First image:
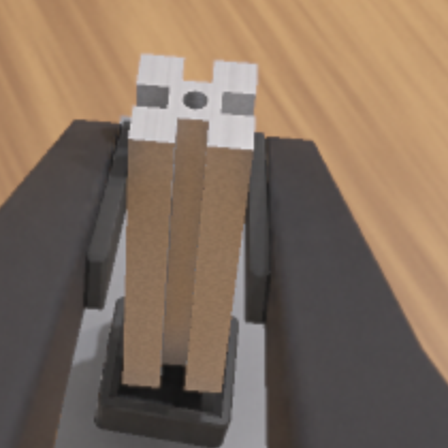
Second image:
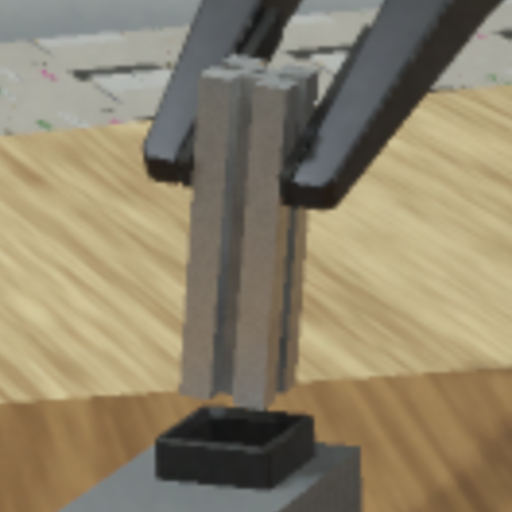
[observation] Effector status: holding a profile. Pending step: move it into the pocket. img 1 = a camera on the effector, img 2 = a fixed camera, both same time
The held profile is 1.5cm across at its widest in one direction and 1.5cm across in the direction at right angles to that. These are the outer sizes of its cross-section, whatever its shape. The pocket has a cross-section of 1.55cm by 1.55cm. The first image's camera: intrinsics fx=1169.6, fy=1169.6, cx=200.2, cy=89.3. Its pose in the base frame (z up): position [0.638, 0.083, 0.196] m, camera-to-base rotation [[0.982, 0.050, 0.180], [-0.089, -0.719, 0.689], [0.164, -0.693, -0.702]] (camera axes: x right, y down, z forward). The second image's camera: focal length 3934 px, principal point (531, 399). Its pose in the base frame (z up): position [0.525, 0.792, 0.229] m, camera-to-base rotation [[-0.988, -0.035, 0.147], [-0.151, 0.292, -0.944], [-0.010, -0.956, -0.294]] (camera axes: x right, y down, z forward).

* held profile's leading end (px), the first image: (176, 346)
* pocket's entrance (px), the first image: (171, 358)
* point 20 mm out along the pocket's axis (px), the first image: (191, 287)
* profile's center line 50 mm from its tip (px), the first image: (193, 126)
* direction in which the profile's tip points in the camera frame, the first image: [-0.06, 0.71, 0.70]
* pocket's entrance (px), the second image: (235, 426)
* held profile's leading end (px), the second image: (237, 389)
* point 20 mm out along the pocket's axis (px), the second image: (231, 310)
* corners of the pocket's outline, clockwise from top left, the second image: (173, 435), (211, 409), (295, 417), (259, 444)
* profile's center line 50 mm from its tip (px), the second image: (257, 99)
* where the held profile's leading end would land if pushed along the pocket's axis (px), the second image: (239, 424)
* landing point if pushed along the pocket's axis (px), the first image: (170, 366)

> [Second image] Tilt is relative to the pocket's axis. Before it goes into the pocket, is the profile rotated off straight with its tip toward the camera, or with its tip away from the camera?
It's rotated with its tip away from the camera.

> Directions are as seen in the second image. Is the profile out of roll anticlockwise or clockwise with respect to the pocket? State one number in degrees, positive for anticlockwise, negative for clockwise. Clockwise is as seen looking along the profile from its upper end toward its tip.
+2

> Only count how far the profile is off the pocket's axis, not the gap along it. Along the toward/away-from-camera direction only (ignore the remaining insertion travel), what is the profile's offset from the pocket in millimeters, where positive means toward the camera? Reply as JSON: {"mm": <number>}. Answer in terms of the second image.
{"mm": -1}

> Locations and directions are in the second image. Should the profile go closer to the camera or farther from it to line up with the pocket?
Closer

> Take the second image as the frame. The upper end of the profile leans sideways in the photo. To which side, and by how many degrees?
Right, 5°

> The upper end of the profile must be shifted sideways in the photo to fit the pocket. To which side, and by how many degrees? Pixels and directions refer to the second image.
Left, 5°
